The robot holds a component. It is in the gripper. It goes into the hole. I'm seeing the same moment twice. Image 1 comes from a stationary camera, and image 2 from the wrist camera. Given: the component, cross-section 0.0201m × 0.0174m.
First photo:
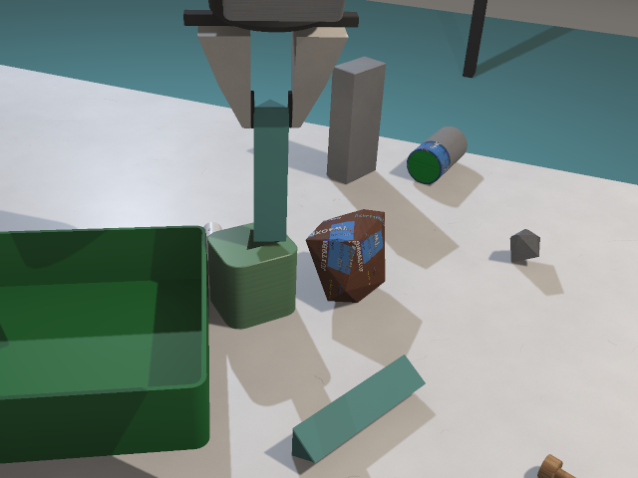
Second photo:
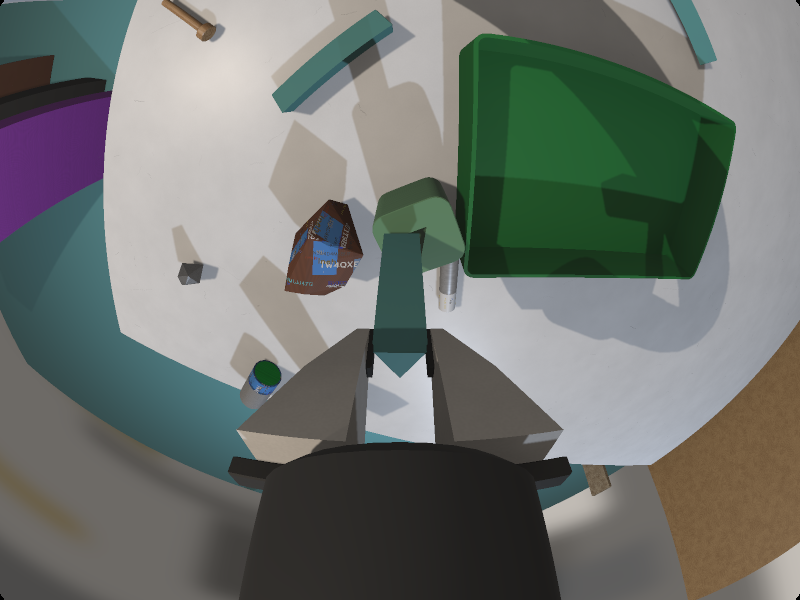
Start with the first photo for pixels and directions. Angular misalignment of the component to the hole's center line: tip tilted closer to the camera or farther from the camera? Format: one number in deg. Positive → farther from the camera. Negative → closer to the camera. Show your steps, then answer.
Tip at [269, 237]
50 mm back along its center line: [270, 162]
If it were straight, that would be at [270, 166]
The difference has a component of 3.5 px farther from the camera
At about 0.76 px/mm, that's 3.5 / 0.76 = 4.6 mm
Its back end leans asin(4.6 / 50) = 5° that way, so its tip points closer to the camera
Answer: -5
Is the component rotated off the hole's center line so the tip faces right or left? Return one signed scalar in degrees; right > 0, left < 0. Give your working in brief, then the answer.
Tip at [269, 237]
50 mm back along its center line: [270, 162]
If it were straight, that would be at [270, 166]
The difference has a component of 0.2 px right
At about 1.7 px/mm, that's 0.2 / 1.7 = 0.1 mm
Its back end leans asin(0.1 / 50) = 0° that way
Answer: 0
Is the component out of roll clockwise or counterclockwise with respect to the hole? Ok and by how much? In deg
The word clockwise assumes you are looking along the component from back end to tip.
23° clockwise
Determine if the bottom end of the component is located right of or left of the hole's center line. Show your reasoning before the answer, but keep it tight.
Tip at [269, 237], hole at [260, 239]
Gap along the axis ≈ 3.5 mm
Pushed straight in, it lands at [269, 242]
Its miss has a component of 9.5 px right
Scale that way ≈ 1.59 px/mm
Offset = 9.5 / 1.59 = 6.0 mm
Answer: Right
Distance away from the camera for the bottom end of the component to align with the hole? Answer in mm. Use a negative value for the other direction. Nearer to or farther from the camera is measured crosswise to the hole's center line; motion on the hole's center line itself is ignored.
+2.9
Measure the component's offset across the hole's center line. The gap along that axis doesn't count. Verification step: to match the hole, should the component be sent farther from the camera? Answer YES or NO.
YES
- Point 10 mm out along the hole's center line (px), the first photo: [260, 226]
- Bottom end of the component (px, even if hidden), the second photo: [401, 241]
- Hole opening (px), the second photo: [411, 244]
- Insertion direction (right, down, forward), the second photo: [0.00, -0.59, 0.81]
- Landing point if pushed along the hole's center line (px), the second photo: [401, 239]
